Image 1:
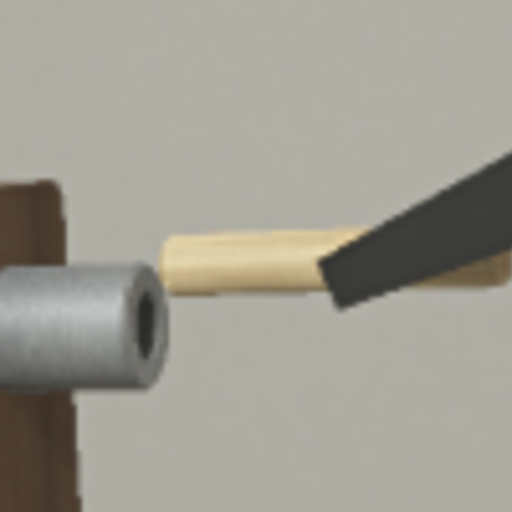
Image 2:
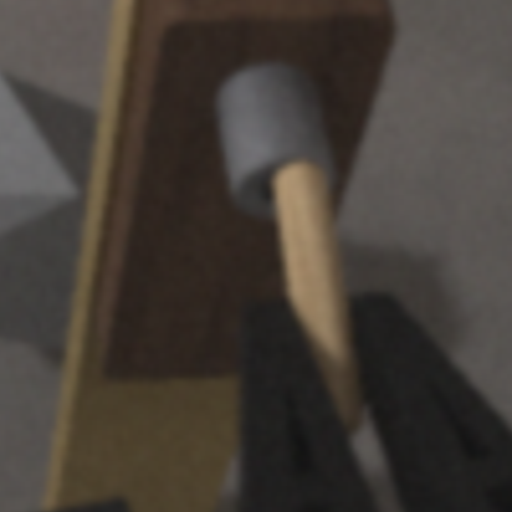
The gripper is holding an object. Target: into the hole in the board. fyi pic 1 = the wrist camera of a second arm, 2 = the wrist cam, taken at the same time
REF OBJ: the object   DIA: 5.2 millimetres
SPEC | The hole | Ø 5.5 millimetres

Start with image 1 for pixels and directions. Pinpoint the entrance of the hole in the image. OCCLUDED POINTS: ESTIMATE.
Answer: (148, 326)
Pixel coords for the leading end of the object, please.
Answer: (167, 266)
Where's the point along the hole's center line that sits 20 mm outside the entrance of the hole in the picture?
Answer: (378, 319)
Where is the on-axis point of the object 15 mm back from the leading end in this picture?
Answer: (335, 260)
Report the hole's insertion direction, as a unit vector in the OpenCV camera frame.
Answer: [-0.96, 0.07, 0.27]
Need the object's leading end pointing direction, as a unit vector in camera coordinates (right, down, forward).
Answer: [-0.95, 0.07, 0.31]
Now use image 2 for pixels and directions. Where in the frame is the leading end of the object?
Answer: (299, 173)
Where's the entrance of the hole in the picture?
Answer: (284, 189)
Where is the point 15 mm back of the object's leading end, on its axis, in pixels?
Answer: (318, 297)
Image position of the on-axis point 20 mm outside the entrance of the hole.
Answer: (317, 353)
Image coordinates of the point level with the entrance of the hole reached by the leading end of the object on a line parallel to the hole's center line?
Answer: (295, 159)
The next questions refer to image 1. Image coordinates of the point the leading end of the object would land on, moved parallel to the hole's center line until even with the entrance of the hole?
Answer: (146, 267)
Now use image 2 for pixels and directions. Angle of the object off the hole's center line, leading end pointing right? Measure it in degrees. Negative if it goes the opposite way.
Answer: 2
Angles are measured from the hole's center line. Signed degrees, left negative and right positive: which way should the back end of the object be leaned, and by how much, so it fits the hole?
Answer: +2°
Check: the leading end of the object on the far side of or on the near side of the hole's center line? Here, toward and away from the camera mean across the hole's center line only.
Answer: Near side
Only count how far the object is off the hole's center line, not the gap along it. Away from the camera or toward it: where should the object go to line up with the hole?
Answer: Away from it
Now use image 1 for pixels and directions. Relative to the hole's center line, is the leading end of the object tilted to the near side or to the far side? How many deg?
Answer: 3 degrees to the far side
